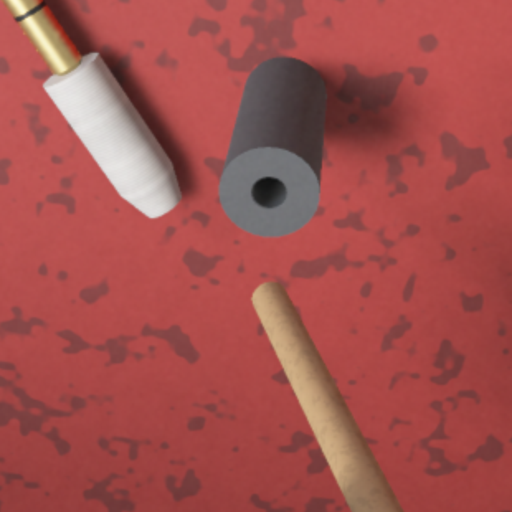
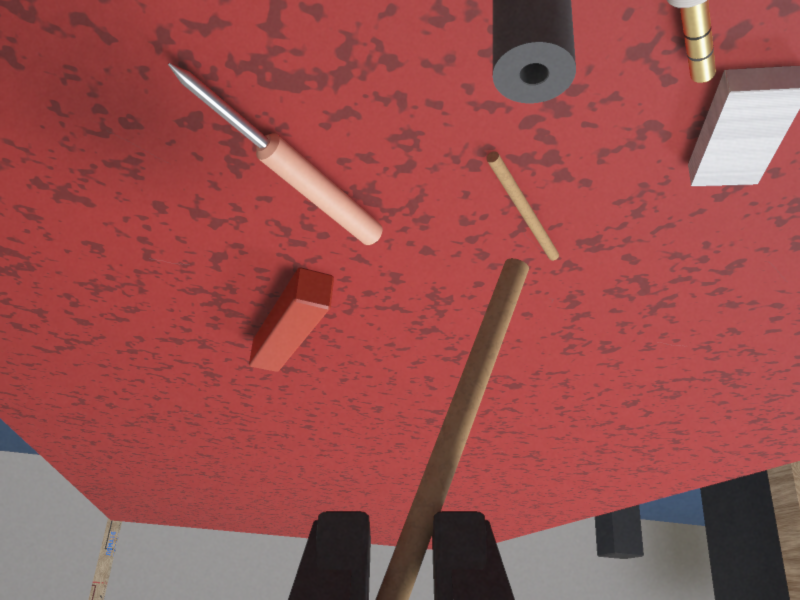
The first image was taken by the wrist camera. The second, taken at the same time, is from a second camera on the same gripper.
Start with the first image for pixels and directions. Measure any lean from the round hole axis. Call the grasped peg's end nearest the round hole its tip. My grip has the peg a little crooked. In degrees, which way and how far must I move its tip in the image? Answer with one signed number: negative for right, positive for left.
-18°

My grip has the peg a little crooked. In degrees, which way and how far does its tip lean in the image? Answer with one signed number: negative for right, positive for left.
18°

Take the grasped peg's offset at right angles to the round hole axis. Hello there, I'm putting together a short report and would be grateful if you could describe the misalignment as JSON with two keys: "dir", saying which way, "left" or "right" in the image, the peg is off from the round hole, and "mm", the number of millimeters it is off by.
{"dir": "right", "mm": 2.2}

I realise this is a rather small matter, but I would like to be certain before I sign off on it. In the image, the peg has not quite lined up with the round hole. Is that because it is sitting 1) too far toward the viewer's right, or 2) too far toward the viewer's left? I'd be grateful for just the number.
1

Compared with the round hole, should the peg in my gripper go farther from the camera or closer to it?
It should go farther from the camera.

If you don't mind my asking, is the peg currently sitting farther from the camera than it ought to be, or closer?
closer
